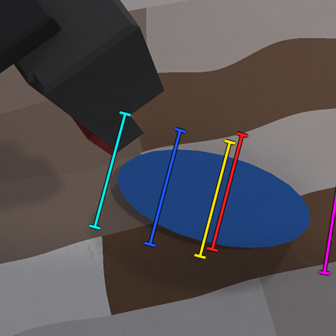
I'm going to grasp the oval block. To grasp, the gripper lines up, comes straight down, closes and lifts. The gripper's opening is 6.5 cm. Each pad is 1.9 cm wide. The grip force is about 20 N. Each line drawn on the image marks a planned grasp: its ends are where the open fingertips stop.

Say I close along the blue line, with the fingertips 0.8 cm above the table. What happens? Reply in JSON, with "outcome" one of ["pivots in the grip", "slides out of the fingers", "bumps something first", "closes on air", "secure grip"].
{"outcome": "secure grip"}
